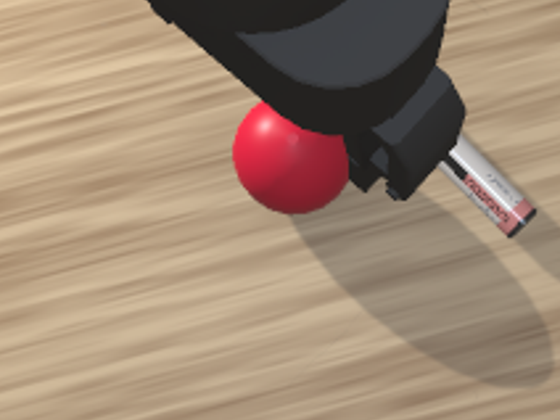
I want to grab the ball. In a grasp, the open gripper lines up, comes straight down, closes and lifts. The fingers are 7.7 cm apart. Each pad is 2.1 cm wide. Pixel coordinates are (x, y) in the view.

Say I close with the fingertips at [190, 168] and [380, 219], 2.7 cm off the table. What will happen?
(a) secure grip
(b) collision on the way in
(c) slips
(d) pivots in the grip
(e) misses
a
